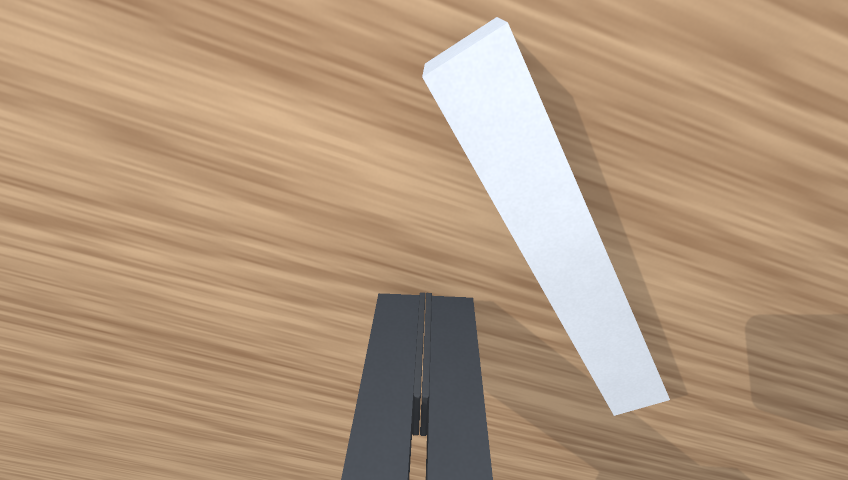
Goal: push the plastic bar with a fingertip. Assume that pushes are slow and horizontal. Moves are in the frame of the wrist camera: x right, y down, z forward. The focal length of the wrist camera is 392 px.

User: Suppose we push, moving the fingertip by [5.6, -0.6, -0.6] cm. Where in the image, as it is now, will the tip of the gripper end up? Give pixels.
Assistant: [615, 296]

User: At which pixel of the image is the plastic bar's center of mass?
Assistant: [568, 260]

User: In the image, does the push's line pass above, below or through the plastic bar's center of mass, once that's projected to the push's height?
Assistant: Below it

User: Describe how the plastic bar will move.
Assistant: It slides, and turns counterclockwise by about 25° (seen from above).
